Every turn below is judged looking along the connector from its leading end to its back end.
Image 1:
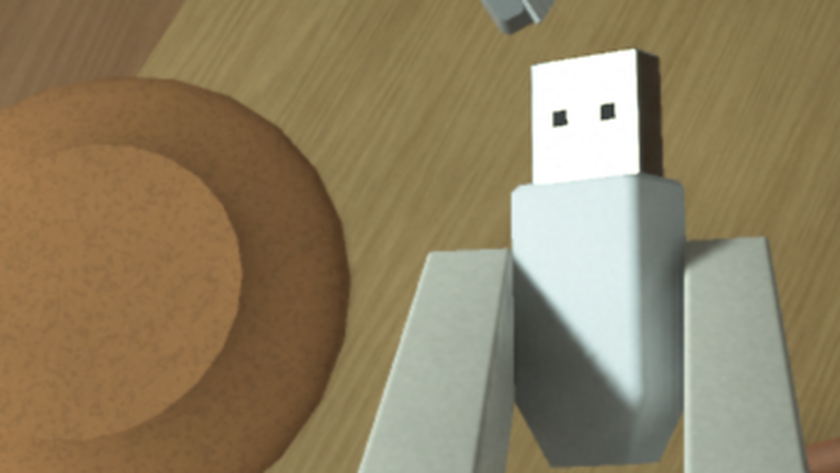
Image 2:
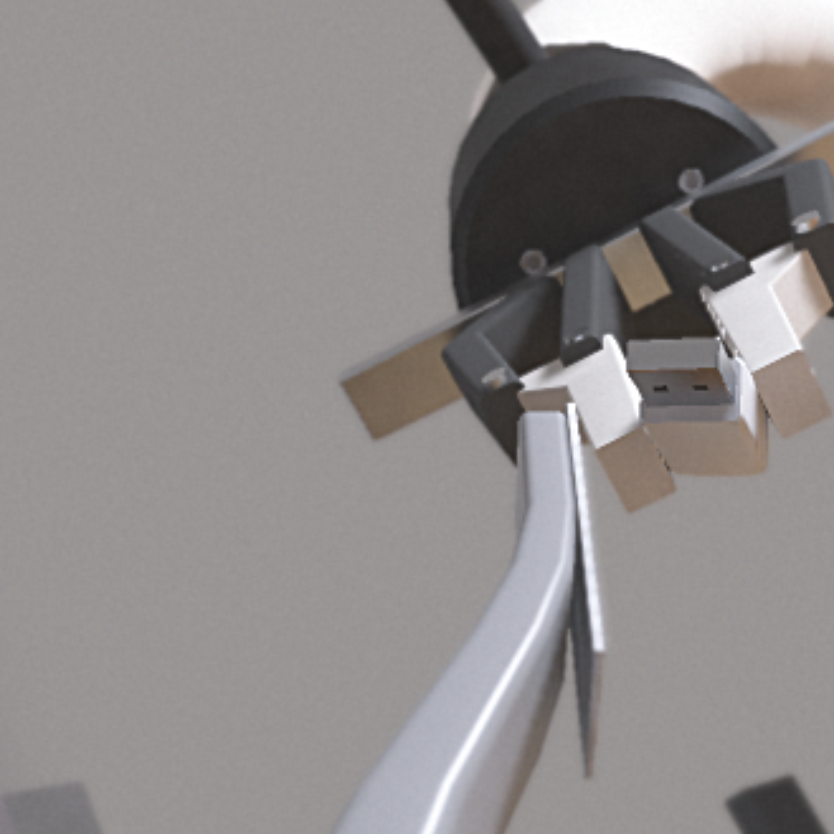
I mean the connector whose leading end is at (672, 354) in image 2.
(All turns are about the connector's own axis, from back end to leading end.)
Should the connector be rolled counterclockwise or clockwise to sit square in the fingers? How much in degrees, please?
counterclockwise, 27°
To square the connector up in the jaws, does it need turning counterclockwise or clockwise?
counterclockwise
